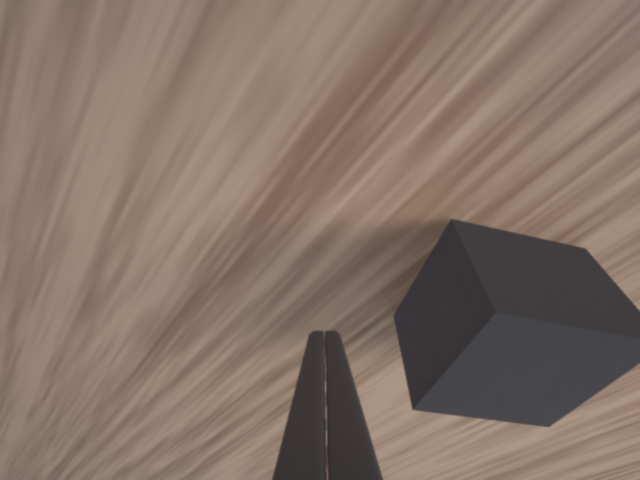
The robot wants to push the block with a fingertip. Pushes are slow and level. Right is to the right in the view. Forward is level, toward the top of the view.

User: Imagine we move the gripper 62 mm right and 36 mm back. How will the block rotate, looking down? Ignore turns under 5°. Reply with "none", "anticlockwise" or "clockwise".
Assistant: anticlockwise

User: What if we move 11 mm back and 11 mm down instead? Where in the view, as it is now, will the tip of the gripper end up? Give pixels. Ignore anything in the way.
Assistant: (323, 327)

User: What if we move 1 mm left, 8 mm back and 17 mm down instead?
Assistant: (321, 308)
